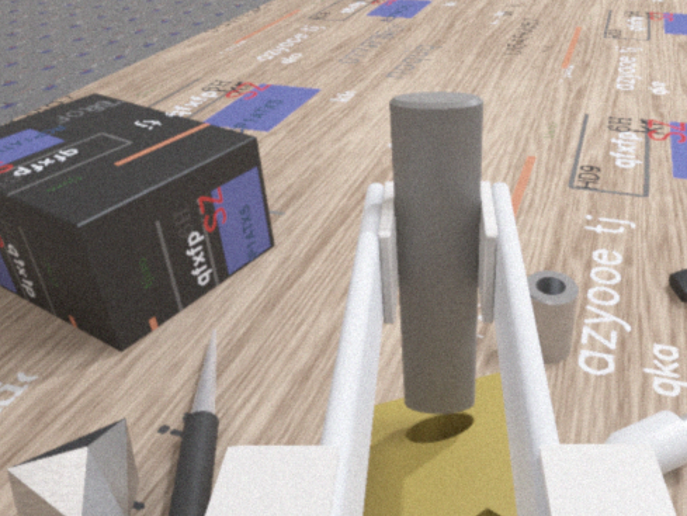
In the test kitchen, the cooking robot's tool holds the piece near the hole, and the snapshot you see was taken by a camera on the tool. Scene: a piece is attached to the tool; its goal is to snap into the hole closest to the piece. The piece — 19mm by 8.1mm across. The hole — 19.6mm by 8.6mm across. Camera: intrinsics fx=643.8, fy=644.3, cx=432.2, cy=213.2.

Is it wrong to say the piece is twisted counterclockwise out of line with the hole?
Yes
